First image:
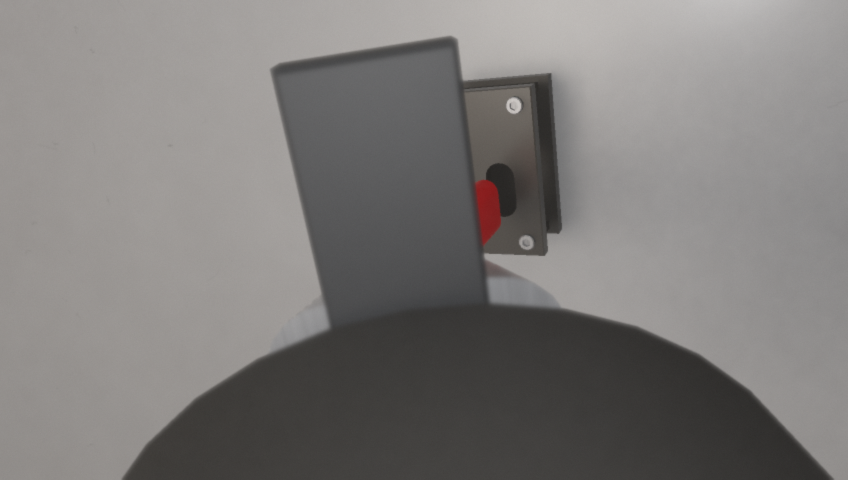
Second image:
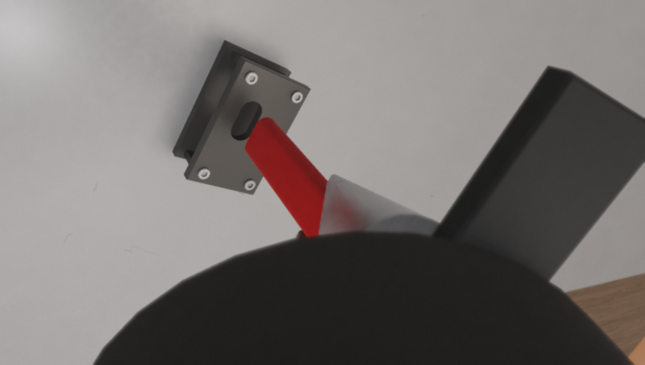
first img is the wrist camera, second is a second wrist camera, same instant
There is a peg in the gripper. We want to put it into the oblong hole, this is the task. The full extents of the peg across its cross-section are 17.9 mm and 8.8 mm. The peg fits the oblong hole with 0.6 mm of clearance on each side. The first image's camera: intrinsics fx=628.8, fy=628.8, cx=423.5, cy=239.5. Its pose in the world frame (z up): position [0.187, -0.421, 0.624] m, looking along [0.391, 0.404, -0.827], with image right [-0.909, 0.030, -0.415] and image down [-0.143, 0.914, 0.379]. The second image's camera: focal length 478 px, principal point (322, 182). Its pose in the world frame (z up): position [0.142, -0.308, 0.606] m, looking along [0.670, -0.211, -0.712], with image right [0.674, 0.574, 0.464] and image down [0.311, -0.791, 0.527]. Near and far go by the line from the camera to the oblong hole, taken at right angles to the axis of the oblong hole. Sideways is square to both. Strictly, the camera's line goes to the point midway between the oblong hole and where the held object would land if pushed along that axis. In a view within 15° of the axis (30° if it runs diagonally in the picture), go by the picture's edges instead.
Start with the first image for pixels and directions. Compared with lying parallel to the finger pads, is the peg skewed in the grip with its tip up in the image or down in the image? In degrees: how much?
down, 1°
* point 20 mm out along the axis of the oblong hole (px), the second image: (264, 143)
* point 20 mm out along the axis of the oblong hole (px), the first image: (481, 210)
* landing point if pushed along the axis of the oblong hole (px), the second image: (247, 120)
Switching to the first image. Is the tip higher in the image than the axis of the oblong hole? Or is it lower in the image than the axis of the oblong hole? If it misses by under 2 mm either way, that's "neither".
neither
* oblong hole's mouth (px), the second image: (246, 121)
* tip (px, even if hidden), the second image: (259, 135)
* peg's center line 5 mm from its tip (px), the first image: (482, 210)
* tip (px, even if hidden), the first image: (487, 205)
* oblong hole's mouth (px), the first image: (501, 190)
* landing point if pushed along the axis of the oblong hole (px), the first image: (501, 191)
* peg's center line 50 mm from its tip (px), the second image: (314, 204)
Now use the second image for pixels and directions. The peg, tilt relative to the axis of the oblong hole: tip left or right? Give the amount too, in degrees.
0°
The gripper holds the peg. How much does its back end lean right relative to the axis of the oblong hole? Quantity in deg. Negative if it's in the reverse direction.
0
